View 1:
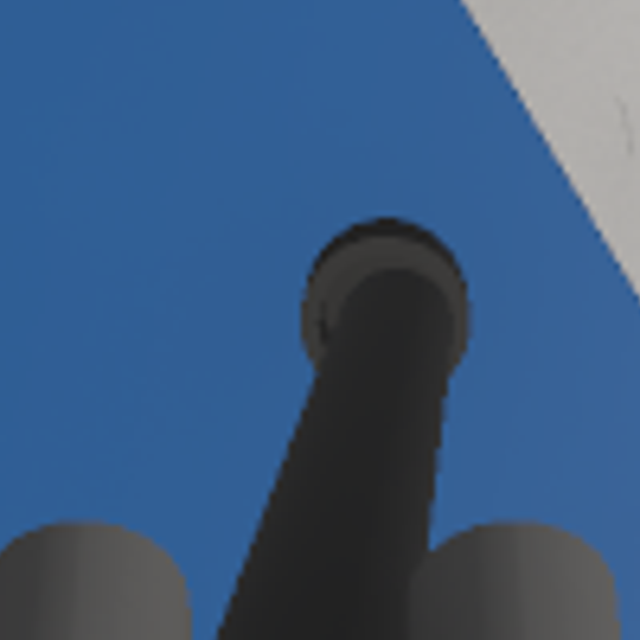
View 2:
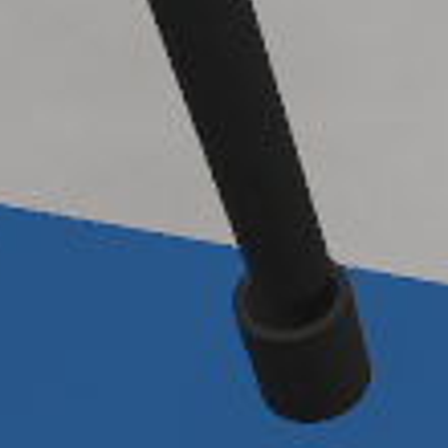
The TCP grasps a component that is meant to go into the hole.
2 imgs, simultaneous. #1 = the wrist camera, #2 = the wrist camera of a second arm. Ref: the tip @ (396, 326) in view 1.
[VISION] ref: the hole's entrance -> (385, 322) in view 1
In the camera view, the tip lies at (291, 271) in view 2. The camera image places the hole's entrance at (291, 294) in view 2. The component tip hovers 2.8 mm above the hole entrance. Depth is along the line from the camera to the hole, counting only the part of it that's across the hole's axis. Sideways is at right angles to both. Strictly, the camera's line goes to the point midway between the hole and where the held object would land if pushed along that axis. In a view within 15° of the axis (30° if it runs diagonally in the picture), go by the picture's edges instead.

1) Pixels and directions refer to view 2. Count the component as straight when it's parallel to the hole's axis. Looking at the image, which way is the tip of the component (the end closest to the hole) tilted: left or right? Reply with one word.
right
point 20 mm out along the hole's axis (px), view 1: (384, 360)
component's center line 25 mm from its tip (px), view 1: (383, 376)
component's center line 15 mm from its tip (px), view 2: (255, 165)
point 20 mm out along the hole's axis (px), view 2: (248, 150)
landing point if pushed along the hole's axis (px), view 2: (296, 290)
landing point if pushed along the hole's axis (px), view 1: (396, 321)
